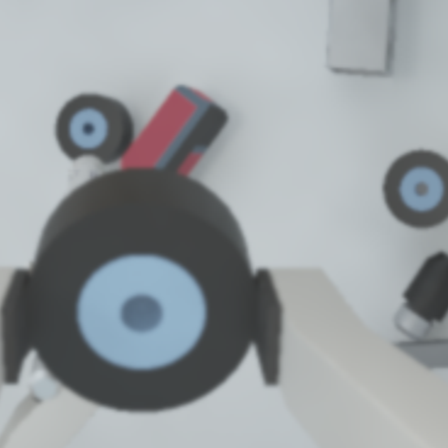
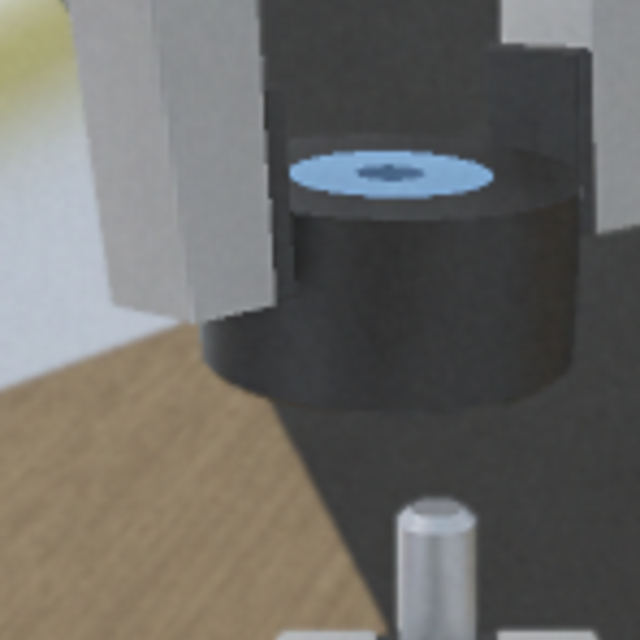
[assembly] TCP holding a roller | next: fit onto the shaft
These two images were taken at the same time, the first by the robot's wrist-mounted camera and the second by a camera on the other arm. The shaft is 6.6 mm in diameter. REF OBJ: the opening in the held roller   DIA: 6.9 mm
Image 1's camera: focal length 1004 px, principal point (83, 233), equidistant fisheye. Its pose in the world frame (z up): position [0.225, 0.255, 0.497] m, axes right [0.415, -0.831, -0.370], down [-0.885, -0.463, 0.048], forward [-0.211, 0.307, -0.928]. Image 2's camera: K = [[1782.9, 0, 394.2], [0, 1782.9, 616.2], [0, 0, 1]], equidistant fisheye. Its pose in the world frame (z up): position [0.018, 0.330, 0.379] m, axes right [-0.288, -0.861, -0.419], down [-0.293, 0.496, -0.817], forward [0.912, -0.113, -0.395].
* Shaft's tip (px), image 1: (44, 388)
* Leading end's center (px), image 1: (142, 266)
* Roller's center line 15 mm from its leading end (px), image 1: (141, 303)
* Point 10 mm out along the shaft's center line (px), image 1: (39, 413)
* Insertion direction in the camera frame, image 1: [0.06, -0.32, 0.94]
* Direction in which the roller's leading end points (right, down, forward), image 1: [0.06, -0.37, 0.93]
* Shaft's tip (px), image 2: (436, 508)
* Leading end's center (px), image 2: (386, 354)
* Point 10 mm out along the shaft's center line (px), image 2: (435, 395)
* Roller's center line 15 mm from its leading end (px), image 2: (389, 209)
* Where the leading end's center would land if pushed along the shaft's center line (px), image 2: (387, 394)
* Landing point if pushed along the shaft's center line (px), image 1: (142, 258)
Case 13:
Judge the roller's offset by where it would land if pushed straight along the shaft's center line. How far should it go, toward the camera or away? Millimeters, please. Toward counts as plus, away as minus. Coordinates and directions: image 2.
+32.0 mm
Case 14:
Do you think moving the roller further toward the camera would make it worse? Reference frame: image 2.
No
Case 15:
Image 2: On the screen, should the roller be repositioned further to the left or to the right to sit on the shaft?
It should be repositioned further to the right.
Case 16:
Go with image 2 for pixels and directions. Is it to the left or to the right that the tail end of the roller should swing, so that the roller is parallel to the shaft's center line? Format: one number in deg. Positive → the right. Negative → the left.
-2
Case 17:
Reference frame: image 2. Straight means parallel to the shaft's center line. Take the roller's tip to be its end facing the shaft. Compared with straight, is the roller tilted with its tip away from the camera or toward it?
It's tilted with its tip away from the camera.
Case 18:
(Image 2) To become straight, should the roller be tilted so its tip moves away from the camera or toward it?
It should be tilted so its tip moves toward the camera.
